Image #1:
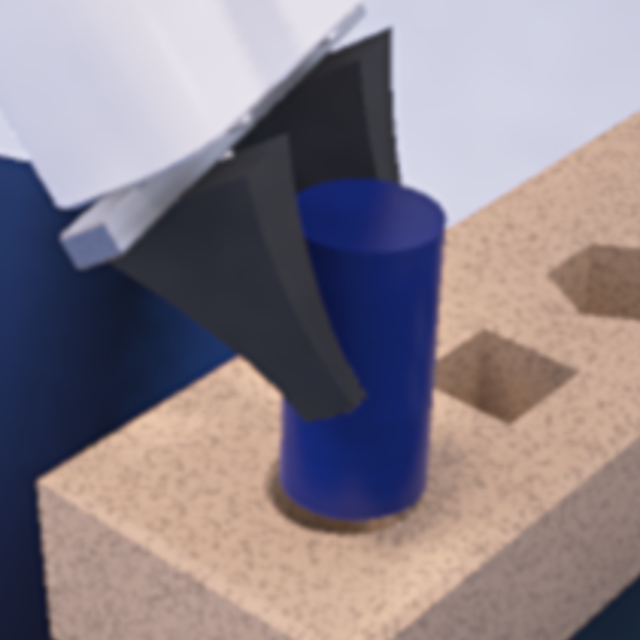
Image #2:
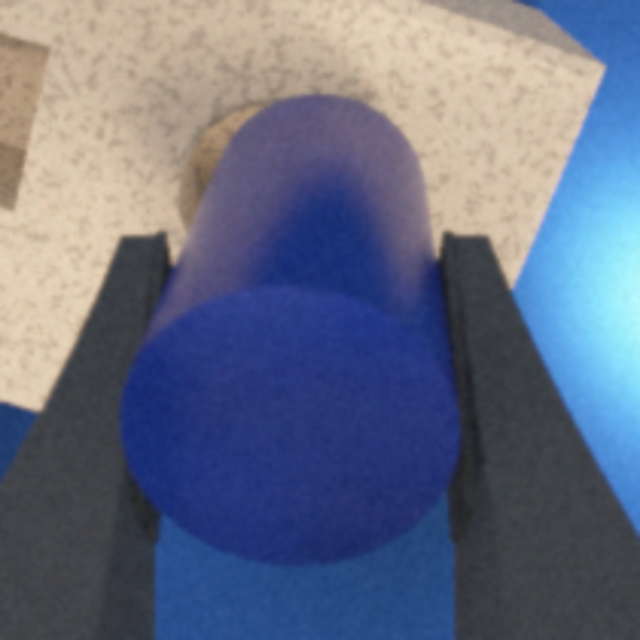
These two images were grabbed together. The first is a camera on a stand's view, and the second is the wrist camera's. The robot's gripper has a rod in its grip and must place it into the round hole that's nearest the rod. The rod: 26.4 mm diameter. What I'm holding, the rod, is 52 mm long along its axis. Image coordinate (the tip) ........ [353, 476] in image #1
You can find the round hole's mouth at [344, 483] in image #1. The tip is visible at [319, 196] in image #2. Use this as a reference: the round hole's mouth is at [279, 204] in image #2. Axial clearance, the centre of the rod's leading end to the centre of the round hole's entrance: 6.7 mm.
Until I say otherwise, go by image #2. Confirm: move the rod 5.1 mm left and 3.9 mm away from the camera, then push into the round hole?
Not yet. Tilt the rod's tail end 4° right, pivoting on its tip. Then make that move, and push it straight in.
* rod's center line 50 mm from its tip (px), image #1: [365, 227]
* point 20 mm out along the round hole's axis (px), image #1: [345, 394]
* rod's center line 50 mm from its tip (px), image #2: [290, 422]
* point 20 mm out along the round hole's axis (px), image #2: [275, 270]
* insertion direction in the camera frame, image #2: [0.00, -0.38, 0.93]
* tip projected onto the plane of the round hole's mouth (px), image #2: [318, 177]
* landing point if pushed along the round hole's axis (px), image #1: [352, 505]
